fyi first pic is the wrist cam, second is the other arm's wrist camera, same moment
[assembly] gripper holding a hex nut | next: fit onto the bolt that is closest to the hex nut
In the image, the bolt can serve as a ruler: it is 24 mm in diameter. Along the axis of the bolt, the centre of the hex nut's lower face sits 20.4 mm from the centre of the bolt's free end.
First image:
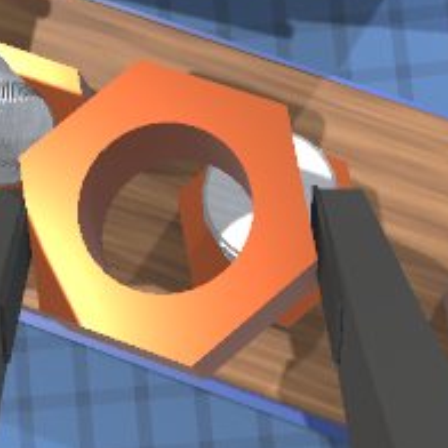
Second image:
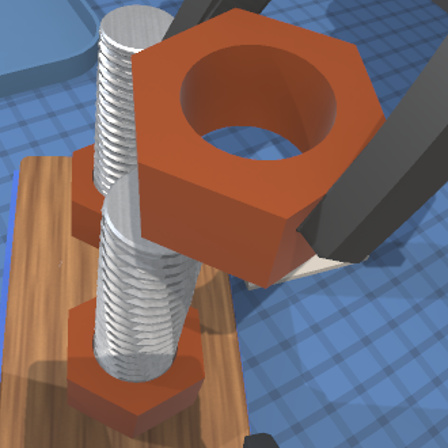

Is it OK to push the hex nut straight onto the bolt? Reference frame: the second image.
Not yet. Swing the hex nut's back end 5 deg to the right and 6 deg away from the viewer, pivoting on its bottom. Shift the hex nut 1.52 cm to the left and 0.60 cm away from the viewer. Then guide it straight on.
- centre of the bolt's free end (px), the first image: (270, 194)
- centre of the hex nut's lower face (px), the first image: (180, 237)
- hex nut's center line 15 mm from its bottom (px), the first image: (169, 215)
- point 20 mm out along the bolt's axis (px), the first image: (269, 180)
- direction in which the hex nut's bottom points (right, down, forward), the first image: [0.11, 0.28, 0.95]
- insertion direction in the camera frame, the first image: [0.08, 0.15, 0.99]
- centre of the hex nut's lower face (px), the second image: (246, 177)
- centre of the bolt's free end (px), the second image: (158, 206)
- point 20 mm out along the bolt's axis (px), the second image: (169, 138)
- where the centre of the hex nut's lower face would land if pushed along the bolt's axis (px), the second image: (225, 245)
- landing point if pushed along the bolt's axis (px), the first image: (189, 246)
